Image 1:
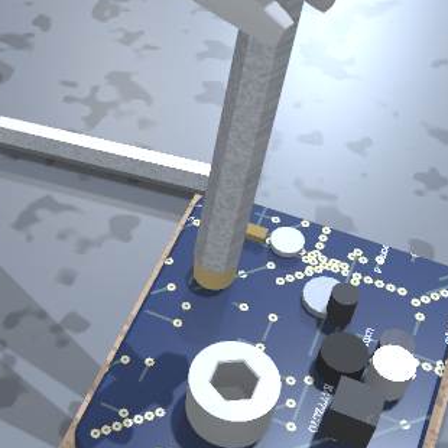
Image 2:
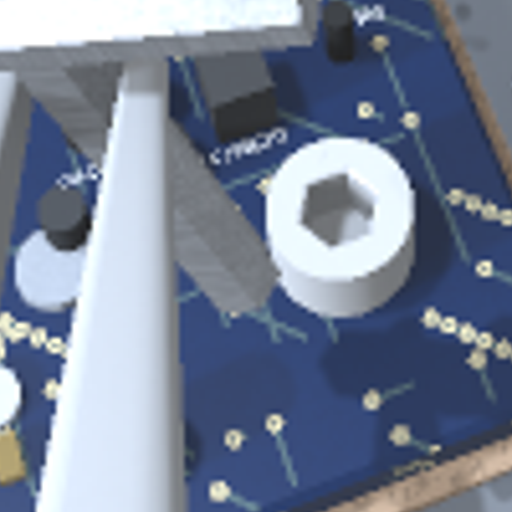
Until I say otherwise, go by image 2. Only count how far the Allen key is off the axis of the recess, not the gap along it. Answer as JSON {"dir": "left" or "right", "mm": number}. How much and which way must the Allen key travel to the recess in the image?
{"dir": "right", "mm": 9.1}

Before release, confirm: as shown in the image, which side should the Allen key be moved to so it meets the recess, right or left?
Right

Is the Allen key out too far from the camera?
No

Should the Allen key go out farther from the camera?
Yes

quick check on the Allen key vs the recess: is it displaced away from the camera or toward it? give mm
toward the camera, 10.0 mm

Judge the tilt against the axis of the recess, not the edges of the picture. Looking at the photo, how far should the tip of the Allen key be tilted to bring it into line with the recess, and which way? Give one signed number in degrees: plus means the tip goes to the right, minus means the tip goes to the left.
-11°

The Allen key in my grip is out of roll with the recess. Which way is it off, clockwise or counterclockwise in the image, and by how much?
Clockwise, by 21°.

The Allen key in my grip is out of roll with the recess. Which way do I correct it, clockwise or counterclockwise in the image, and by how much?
Counterclockwise, by 21°.
